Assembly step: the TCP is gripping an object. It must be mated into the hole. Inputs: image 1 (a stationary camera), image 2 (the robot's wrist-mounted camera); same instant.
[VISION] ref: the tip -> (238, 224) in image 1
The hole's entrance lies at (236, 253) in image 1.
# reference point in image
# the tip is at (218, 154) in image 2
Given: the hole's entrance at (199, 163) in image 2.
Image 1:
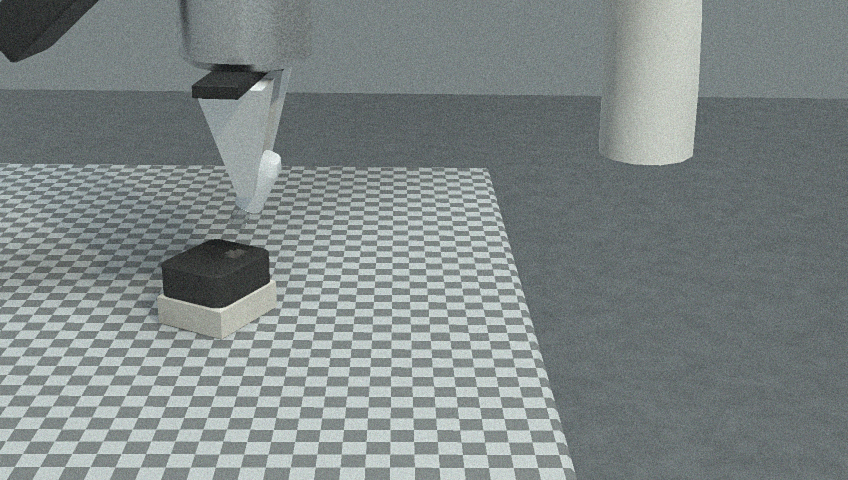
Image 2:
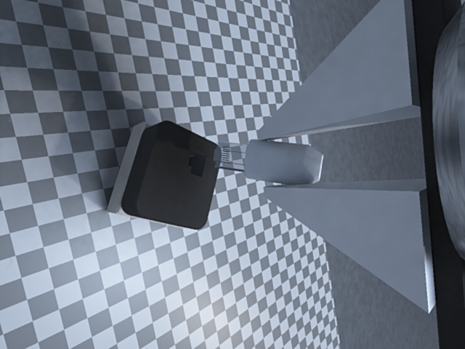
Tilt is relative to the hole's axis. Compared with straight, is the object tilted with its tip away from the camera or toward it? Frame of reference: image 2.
It's tilted with its tip toward the camera.

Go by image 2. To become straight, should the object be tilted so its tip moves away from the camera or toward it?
It should be tilted so its tip moves away from the camera.

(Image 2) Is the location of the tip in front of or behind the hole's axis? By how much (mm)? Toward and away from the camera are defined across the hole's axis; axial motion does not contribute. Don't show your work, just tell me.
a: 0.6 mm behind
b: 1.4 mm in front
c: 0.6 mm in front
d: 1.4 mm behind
d

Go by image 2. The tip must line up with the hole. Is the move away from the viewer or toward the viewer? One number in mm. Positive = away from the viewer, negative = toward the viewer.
-1.4

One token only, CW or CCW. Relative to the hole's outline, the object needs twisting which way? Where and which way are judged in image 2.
CW

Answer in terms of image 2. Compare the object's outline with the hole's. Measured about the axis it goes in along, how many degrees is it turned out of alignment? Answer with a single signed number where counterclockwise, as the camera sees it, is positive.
+23.3 degrees
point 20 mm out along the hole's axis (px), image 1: (234, 216)
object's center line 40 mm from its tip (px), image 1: (267, 164)
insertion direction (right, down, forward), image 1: [-0.02, 0.94, 0.34]
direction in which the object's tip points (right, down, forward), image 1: [-0.44, 0.72, 0.53]
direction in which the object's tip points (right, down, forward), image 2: [-0.92, -0.14, 0.35]
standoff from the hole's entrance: 14.8 mm
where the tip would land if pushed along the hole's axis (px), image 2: (200, 157)
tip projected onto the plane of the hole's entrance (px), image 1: (240, 251)
